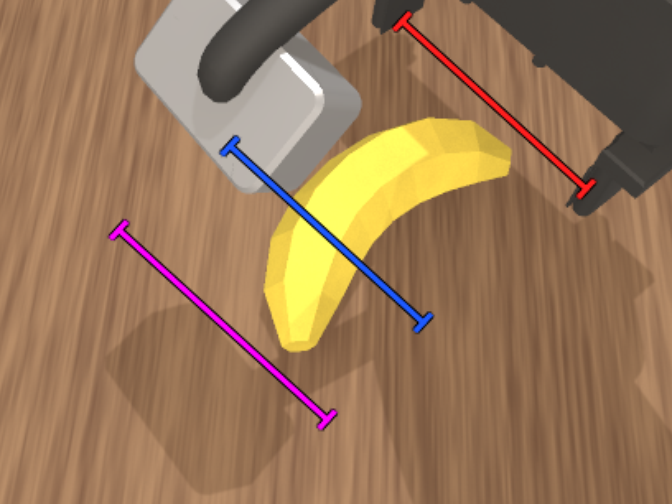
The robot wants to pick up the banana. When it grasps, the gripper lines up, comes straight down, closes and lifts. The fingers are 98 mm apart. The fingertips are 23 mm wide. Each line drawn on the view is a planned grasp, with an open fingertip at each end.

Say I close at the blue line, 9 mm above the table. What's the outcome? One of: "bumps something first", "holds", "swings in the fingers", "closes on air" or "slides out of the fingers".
holds
